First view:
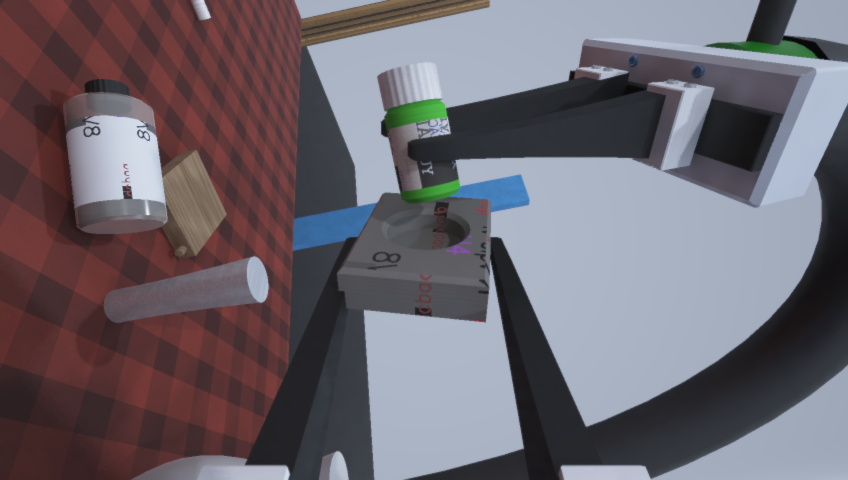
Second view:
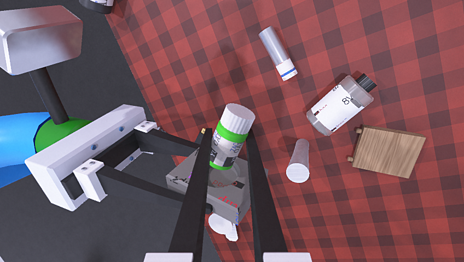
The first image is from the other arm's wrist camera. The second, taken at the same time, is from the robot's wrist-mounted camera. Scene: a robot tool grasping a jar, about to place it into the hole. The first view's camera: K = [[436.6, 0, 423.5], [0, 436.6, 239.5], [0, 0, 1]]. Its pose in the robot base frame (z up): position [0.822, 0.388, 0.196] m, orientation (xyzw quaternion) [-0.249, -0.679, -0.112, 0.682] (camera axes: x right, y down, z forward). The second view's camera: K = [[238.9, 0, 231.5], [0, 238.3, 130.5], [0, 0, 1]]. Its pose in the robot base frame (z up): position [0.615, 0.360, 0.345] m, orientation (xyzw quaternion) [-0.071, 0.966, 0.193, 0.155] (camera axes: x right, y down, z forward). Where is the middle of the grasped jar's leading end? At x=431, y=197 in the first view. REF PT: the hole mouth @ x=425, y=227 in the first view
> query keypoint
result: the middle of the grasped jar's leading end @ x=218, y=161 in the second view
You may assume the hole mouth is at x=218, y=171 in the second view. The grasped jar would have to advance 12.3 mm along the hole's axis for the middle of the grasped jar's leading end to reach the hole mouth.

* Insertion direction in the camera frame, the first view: [-0.01, 0.87, 0.49]
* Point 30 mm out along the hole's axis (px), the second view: x=218, y=141
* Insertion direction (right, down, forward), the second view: [-0.01, 0.83, 0.56]

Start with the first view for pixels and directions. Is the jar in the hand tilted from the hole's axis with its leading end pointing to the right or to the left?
Right
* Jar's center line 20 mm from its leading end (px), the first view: x=421, y=145
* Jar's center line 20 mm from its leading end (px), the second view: x=227, y=141
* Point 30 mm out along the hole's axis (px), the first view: x=427, y=153
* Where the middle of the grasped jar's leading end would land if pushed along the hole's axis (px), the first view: x=431, y=226

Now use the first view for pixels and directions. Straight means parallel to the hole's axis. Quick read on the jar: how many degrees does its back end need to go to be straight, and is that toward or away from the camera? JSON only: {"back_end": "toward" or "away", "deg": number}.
{"back_end": "toward", "deg": 17.4}

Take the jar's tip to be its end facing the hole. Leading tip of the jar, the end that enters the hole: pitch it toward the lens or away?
Away
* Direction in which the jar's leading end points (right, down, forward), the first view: [0.20, 0.96, 0.20]

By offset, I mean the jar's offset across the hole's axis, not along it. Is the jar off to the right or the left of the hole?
It's off to the right.

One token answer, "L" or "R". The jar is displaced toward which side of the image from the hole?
R
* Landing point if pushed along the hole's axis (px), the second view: x=218, y=173

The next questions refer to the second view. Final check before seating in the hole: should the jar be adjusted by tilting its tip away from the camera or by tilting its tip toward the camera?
It should be adjusted by tilting its tip 3.4° away from the camera.
